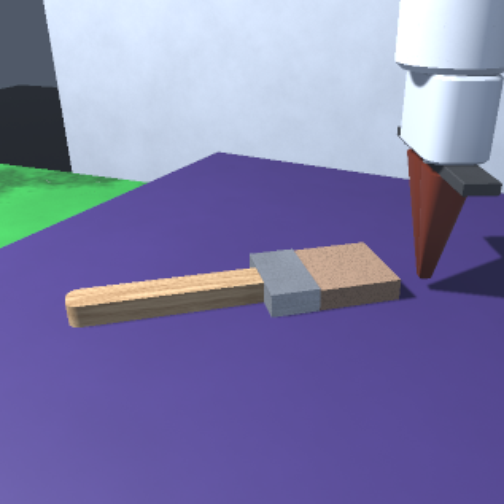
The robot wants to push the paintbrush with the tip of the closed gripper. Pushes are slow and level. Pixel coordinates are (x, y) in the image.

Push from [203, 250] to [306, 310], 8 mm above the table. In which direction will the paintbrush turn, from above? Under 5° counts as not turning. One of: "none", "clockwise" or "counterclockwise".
counterclockwise
